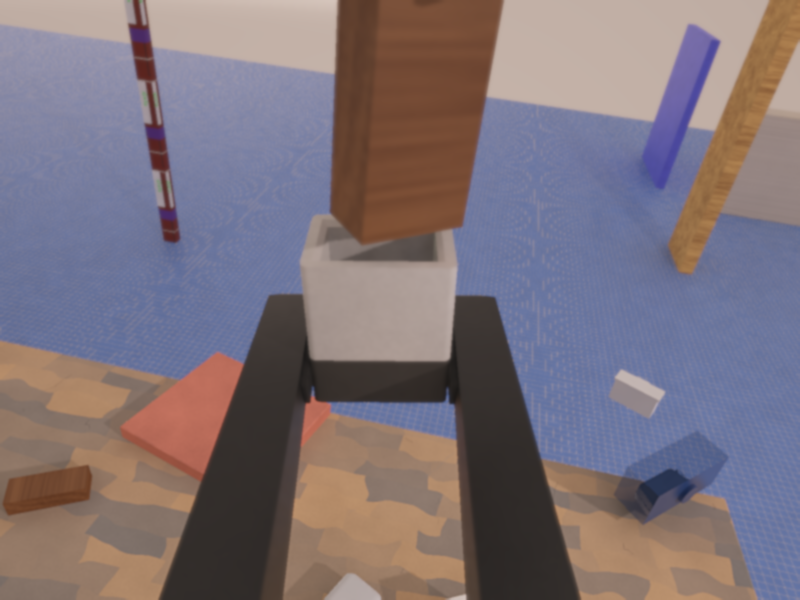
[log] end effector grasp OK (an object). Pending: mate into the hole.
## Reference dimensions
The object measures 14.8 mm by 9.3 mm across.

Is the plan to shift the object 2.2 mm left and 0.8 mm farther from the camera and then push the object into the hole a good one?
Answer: No. Tilt the object's tail end 5 deg left, pivoting on its tip. Twist it 30 deg clockwise, as seen from its tail end. Then make that move, and slide it straight in.
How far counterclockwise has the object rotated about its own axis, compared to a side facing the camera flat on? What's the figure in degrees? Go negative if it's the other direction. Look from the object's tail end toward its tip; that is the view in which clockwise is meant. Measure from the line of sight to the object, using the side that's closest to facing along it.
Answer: 33
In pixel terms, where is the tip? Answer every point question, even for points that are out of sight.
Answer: [396, 219]
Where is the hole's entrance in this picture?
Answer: [380, 239]
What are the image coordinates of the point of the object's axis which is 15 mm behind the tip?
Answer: [409, 103]
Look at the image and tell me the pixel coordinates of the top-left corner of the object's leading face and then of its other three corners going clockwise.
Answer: [329, 212], [425, 198], [462, 227], [361, 245]
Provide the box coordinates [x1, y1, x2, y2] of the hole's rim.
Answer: [318, 221, 438, 258]
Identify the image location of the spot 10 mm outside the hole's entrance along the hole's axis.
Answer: [379, 169]
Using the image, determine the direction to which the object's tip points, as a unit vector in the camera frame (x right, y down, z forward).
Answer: [-0.10, 0.82, 0.56]
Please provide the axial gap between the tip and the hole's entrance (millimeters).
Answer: 3.3
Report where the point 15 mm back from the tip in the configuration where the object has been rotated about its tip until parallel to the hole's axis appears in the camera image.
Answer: [397, 103]
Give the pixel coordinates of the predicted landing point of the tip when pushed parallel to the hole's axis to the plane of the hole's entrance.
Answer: [396, 242]
